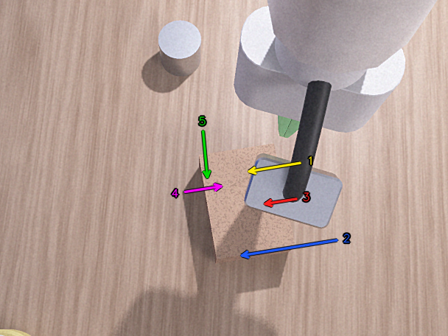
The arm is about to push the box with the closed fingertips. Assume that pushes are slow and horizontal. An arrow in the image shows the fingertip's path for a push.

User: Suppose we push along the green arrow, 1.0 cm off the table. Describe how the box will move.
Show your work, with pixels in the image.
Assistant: The push goes from (203, 131) to (207, 177).
In the image, it goes mostly down.
The center of mass is at (244, 204).
The push's line passes left of the center of mass.
Pushing down, left of the center of mass, turns it counterclockwise.
Answer: It slides, and turns counterclockwise by about 10° (seen from above).
